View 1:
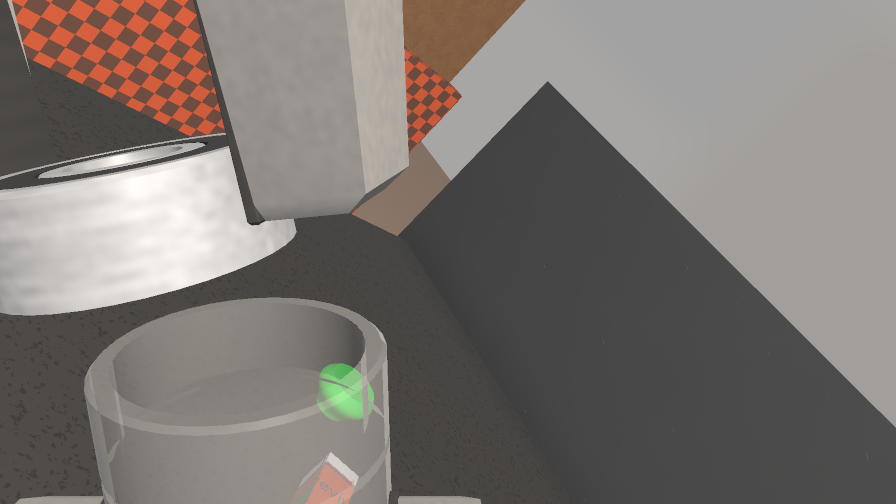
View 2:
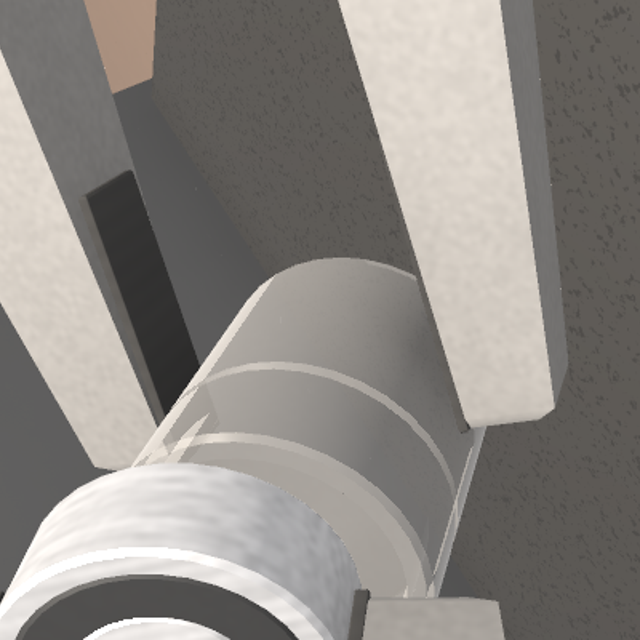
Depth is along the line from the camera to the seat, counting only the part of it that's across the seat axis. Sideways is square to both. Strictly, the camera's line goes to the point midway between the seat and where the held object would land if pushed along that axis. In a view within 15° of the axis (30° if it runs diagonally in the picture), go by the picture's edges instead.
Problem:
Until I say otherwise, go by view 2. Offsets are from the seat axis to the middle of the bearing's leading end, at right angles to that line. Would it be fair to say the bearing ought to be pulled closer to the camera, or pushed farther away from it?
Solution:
pushed

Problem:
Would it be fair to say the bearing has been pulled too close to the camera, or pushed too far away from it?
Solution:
pulled

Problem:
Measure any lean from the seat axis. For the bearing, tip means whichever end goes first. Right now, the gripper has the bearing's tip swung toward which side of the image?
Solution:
Left

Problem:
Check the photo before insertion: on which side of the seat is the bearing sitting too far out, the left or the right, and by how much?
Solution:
The left, 3.1 mm

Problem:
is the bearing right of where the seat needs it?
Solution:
no

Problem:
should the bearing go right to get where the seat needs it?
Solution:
yes
